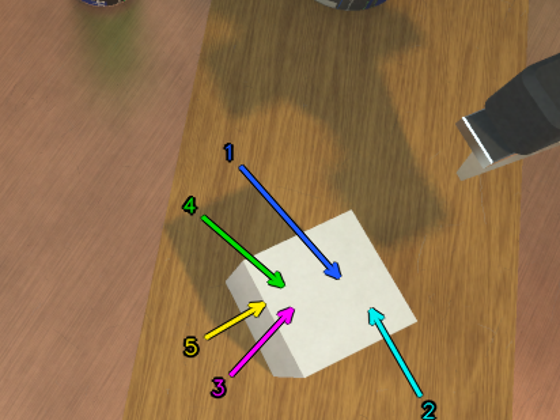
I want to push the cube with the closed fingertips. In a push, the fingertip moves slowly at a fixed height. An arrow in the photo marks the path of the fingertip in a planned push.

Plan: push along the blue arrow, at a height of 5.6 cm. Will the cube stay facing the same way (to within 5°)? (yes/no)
no
